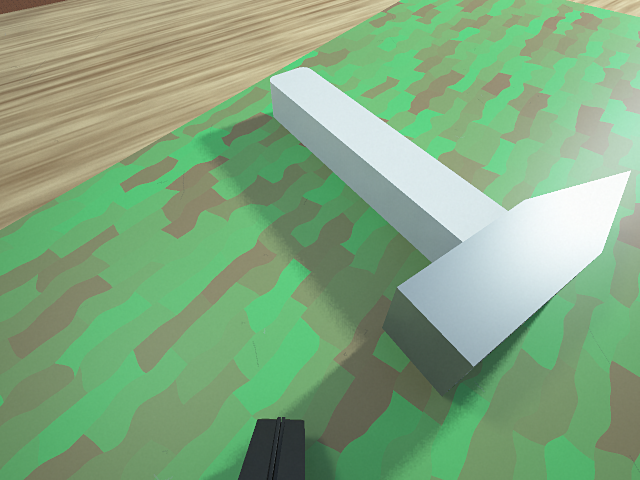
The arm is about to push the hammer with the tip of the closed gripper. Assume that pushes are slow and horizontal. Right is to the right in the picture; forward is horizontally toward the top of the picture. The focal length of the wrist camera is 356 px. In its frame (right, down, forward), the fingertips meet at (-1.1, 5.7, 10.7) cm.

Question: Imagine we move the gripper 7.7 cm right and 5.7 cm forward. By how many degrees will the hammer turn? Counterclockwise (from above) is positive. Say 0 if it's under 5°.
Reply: 0
